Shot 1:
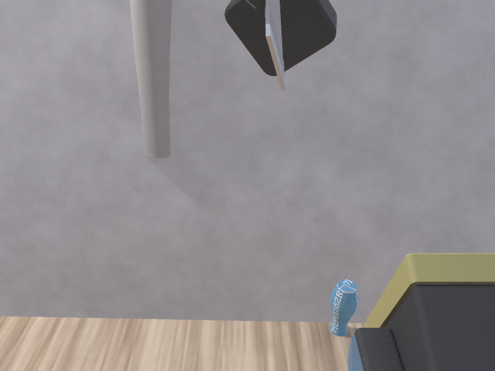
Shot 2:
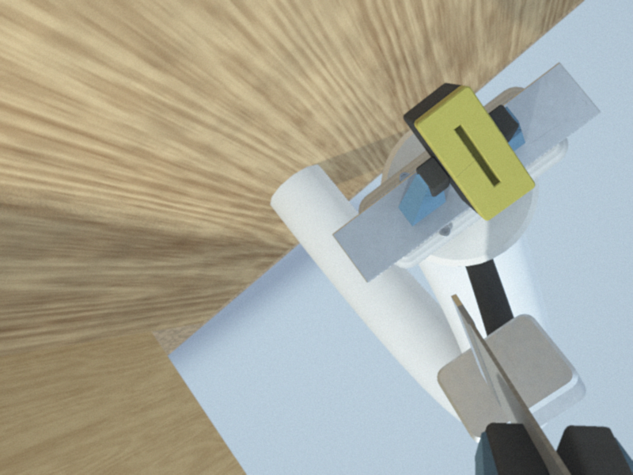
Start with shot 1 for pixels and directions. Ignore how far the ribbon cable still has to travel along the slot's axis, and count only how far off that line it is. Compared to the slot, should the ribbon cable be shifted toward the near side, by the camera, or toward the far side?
Toward the far side, 15 mm.
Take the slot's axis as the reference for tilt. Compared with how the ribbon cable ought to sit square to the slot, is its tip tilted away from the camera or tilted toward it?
Away from the camera
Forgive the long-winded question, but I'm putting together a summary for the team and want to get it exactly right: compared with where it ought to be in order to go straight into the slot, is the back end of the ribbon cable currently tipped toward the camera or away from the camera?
Toward
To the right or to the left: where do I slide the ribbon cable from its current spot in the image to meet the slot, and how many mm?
To the right, 24 mm
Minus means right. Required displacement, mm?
-24 mm
